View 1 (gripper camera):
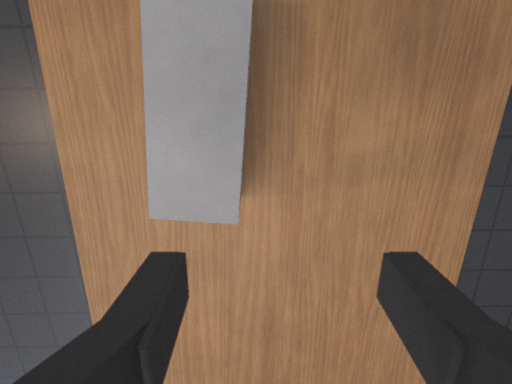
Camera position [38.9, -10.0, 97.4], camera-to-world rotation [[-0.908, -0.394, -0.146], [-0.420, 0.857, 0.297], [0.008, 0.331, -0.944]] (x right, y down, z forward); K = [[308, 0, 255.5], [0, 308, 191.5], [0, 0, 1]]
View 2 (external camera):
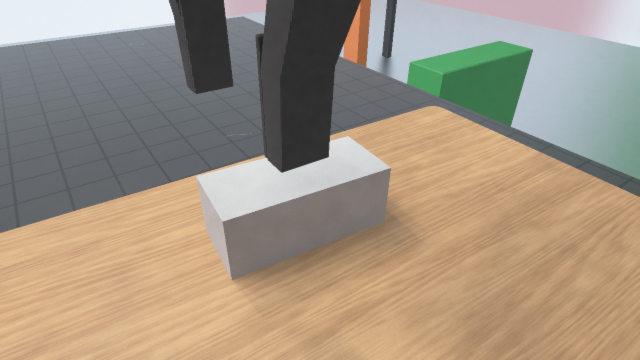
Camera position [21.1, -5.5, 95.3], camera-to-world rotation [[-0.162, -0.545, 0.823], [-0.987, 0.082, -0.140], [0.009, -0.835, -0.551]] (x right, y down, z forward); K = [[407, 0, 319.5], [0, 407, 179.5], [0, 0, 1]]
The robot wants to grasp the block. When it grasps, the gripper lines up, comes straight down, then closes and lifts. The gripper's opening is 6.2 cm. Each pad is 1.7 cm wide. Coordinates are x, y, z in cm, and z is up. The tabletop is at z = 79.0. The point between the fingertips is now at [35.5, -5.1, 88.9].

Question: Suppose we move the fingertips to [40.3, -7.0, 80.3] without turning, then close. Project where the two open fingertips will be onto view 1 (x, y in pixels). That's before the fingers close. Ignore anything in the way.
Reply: [149, 125] and [263, 126]

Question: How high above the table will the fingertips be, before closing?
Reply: 1.3 cm

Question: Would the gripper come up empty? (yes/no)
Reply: no
